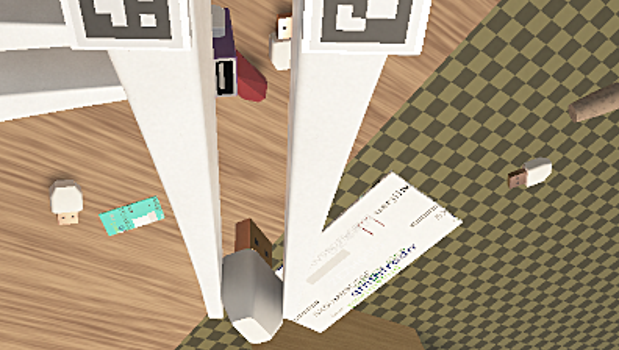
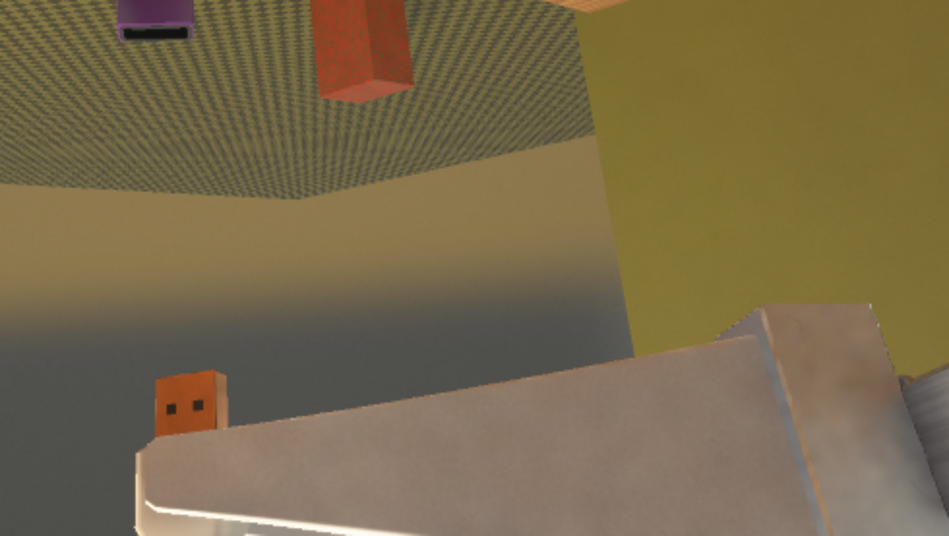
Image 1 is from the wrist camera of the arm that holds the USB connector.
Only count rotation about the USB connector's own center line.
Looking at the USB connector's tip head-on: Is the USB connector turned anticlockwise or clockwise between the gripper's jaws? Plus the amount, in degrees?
clockwise, 28.9°
